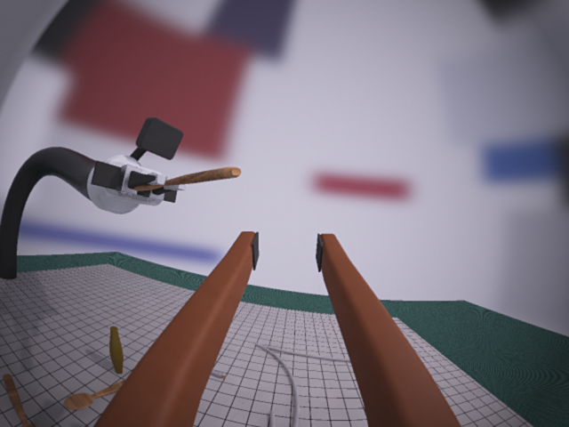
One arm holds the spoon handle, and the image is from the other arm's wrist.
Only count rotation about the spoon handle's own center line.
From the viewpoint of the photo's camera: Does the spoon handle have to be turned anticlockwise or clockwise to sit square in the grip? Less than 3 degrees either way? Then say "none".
clockwise
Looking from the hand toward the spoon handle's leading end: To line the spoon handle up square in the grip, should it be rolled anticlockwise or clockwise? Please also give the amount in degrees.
anticlockwise, 18 degrees
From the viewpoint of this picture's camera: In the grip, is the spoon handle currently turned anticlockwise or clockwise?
anticlockwise
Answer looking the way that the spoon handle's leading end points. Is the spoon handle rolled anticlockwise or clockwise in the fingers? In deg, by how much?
clockwise, 18 degrees
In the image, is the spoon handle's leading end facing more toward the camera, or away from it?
toward
